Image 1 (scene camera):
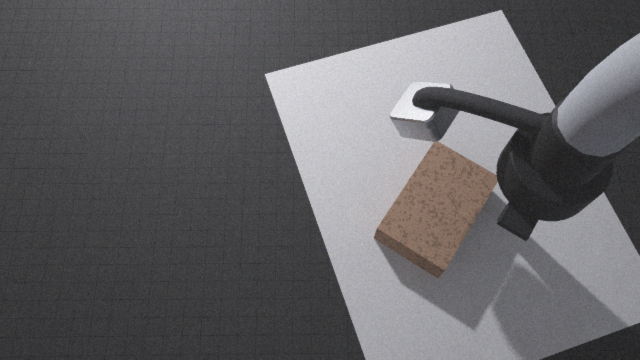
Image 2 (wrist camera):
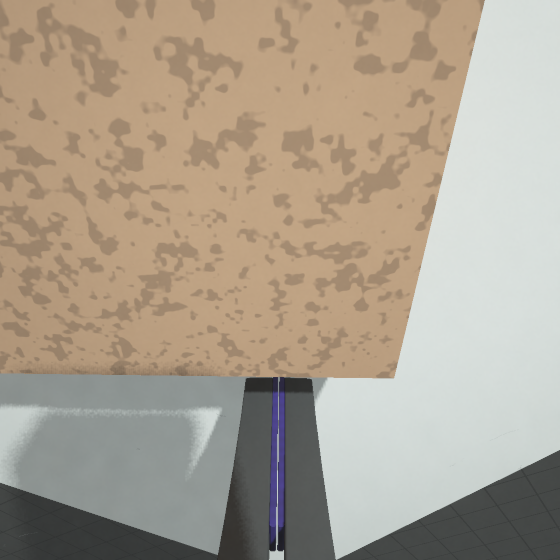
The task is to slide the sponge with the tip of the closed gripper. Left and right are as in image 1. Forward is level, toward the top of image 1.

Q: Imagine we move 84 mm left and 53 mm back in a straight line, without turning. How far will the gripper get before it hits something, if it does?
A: About 40 mm
